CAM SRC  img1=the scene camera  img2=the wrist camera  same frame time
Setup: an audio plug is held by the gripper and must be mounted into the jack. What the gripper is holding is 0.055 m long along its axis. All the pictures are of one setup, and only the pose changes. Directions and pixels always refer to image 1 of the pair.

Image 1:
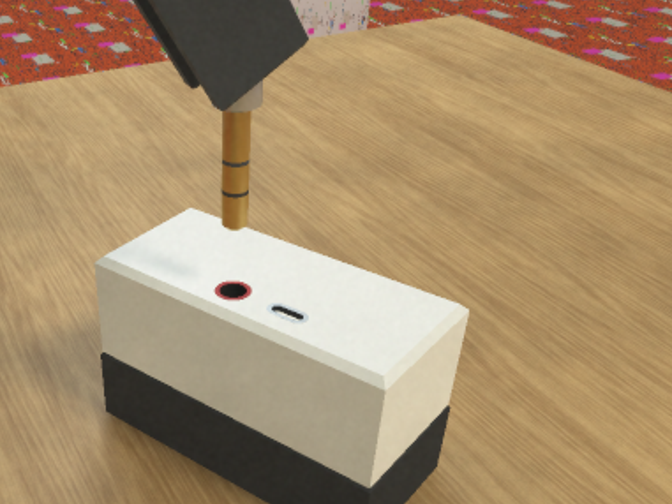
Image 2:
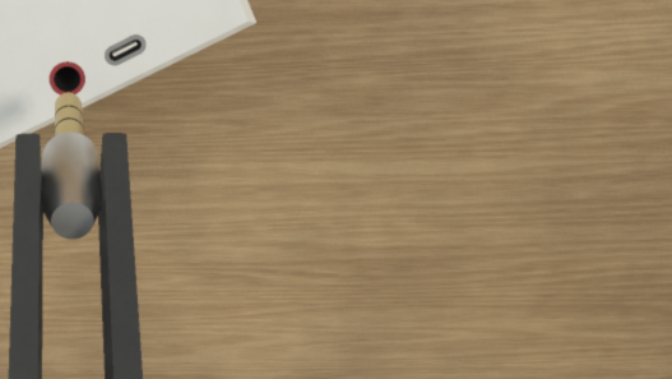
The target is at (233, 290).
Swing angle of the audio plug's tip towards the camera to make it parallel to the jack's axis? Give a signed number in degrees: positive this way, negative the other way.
0.0

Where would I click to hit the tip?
(234, 226)

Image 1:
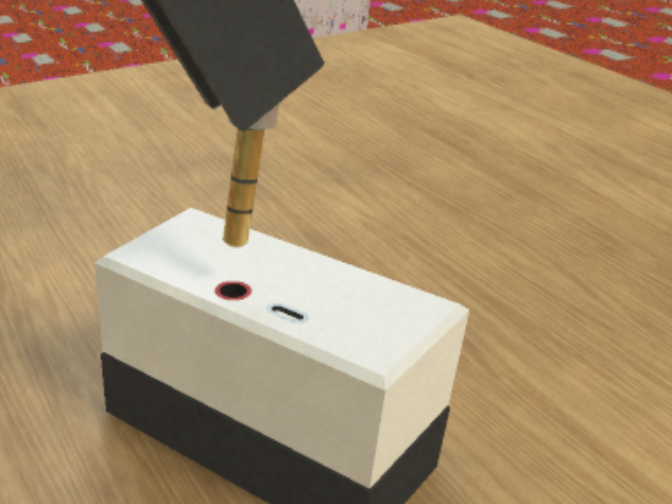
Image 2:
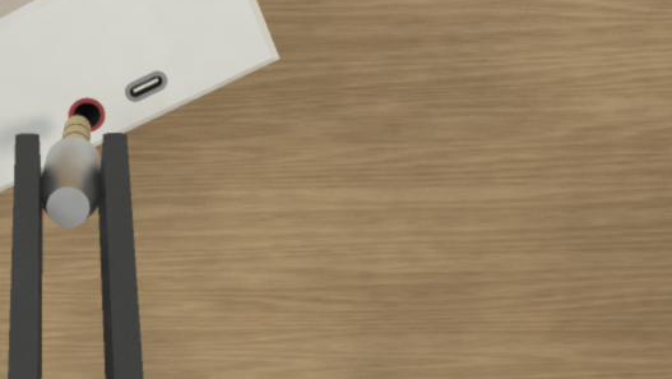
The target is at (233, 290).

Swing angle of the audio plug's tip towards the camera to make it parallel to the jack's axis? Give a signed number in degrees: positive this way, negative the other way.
-6.5

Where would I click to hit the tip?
(234, 244)

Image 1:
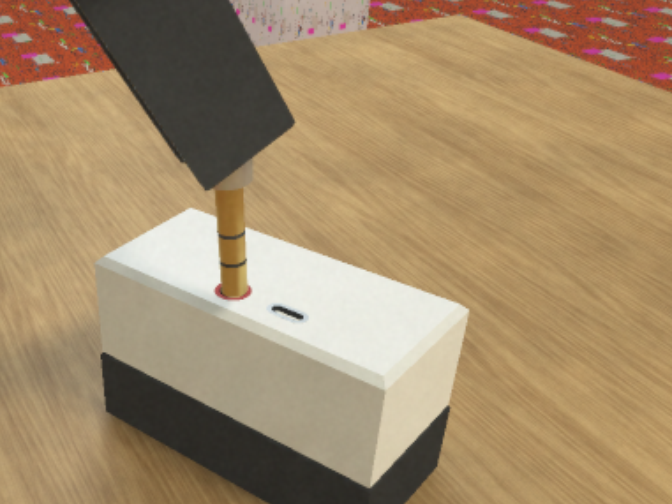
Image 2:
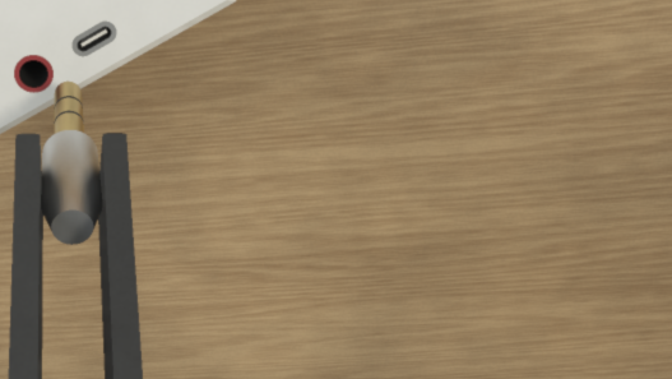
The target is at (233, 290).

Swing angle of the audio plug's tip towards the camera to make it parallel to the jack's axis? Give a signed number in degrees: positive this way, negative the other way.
1.6

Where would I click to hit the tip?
(234, 293)

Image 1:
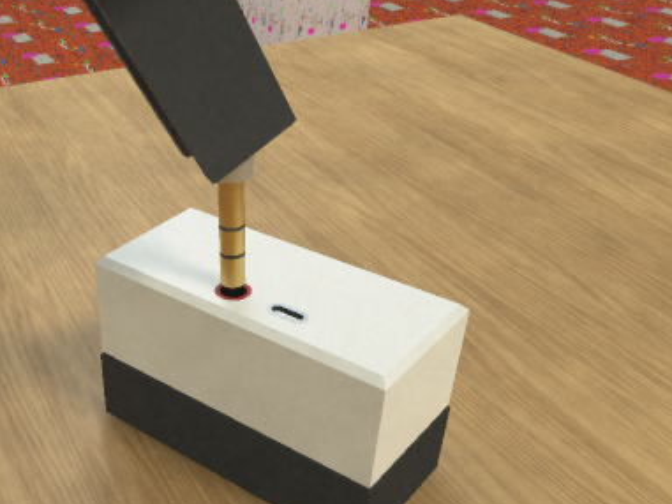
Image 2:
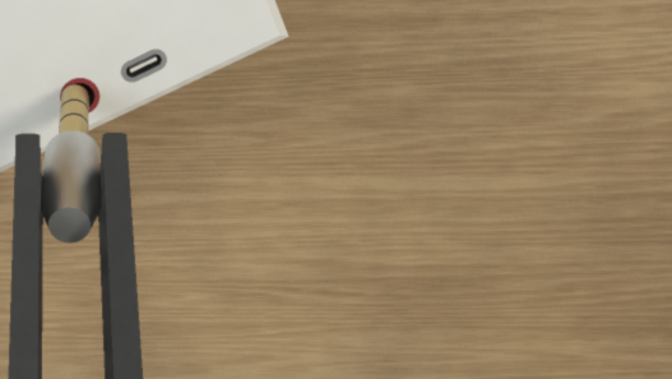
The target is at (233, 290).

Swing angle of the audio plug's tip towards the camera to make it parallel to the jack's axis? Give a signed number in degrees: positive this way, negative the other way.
-0.4

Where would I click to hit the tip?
(233, 284)
